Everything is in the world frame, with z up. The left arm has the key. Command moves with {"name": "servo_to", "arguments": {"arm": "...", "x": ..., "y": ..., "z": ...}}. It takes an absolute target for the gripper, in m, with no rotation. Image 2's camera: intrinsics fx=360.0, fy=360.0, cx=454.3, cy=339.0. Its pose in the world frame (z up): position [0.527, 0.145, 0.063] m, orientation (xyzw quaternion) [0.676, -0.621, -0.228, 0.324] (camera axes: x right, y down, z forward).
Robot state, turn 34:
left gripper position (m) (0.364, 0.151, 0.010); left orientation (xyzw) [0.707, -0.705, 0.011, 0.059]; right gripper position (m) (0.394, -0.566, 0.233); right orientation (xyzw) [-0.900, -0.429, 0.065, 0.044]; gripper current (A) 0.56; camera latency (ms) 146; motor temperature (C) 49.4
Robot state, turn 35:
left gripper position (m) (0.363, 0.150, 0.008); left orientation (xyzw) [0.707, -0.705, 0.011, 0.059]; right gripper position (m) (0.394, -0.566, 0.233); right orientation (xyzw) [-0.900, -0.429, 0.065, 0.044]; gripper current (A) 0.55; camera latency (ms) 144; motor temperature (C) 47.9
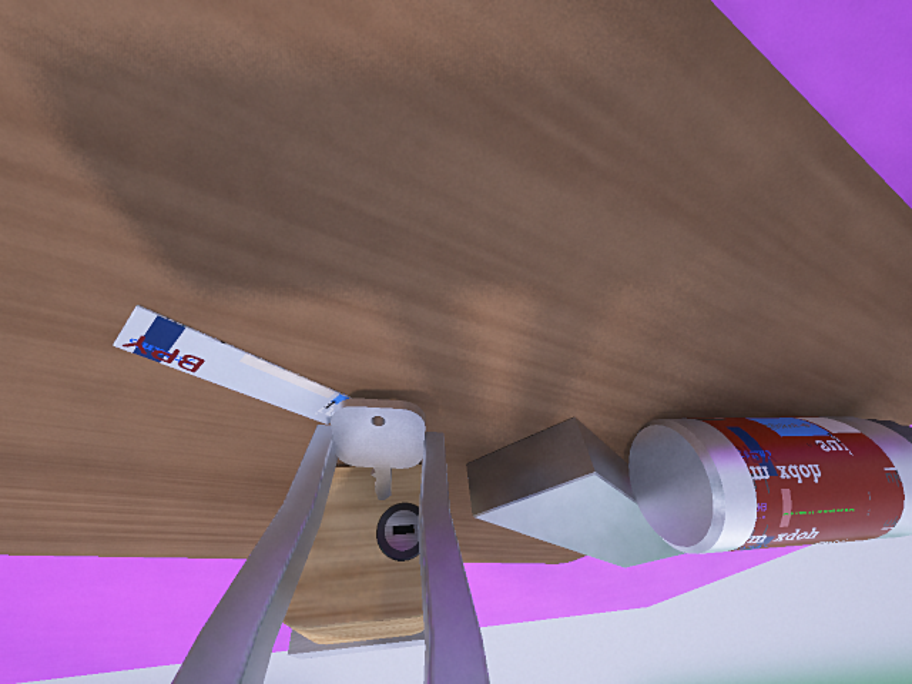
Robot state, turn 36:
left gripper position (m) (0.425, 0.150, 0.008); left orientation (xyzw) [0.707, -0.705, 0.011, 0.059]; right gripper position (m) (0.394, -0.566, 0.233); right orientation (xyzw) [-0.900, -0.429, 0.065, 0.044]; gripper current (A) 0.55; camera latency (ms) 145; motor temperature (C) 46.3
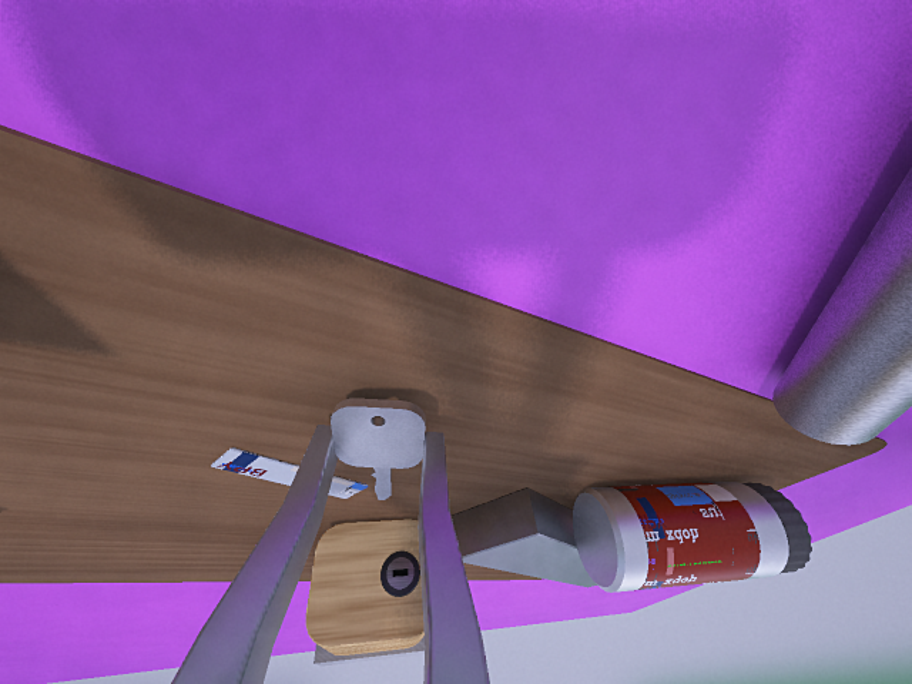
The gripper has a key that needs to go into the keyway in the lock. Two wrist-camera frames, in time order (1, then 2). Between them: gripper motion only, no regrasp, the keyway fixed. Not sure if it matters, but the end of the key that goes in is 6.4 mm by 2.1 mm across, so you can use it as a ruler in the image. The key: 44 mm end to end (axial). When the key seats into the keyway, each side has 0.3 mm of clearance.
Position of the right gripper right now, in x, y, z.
(0.394, -0.566, 0.233)
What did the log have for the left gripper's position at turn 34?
(0.364, 0.151, 0.010)
